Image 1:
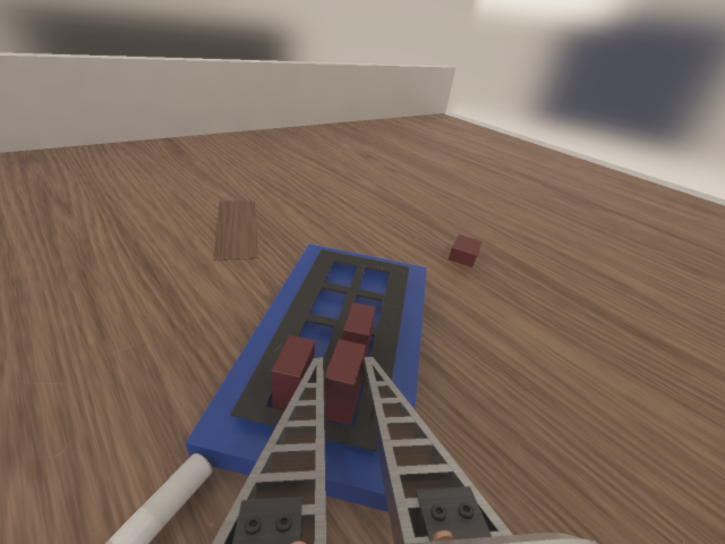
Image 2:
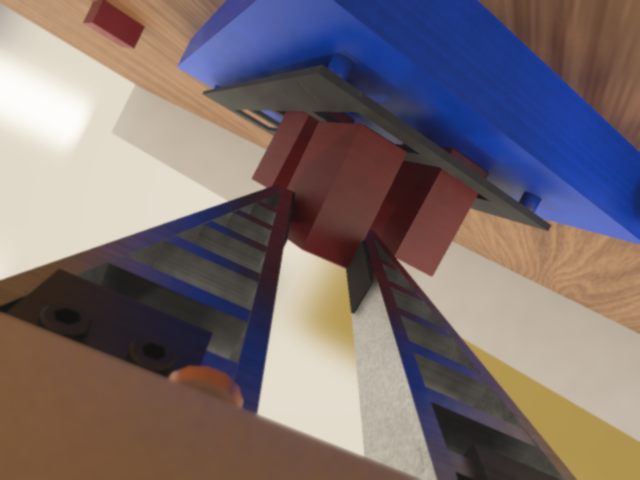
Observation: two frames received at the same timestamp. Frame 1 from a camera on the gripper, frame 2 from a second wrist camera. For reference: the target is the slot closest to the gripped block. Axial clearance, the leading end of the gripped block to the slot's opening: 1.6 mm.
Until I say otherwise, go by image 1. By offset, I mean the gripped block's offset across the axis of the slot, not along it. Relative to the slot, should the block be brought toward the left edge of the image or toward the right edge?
It should be brought toward the left edge.
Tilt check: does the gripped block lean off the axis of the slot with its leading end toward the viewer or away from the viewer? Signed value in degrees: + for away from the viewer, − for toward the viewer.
1
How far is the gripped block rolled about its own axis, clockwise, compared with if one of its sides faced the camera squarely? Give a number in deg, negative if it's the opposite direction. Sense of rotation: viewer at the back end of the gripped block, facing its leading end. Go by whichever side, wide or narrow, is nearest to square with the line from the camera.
11
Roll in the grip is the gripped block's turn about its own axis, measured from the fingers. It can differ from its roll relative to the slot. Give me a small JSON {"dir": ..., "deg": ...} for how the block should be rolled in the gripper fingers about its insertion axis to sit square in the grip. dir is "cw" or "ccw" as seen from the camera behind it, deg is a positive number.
{"dir": "ccw", "deg": 18}
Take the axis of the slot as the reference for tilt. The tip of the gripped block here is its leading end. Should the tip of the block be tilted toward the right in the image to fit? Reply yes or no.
no
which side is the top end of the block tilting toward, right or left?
left
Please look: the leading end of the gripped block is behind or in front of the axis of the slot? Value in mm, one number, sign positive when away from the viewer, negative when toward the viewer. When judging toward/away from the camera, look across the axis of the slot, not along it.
-3
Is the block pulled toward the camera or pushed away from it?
pulled
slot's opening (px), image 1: [341, 398]
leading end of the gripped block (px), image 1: [342, 401]
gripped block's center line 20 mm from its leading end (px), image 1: [344, 376]
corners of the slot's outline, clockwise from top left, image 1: [330, 372], [365, 380], [354, 427], [315, 418]
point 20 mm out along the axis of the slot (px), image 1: [345, 373]
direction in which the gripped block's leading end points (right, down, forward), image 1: [-0.08, 0.81, 0.59]
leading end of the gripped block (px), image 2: [360, 135]
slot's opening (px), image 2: [362, 131]
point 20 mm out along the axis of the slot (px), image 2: [326, 198]
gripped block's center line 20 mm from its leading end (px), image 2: [327, 204]
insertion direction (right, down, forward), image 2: [0.47, -0.88, -0.05]
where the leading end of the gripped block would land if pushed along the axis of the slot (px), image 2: [363, 129]
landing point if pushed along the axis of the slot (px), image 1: [342, 403]
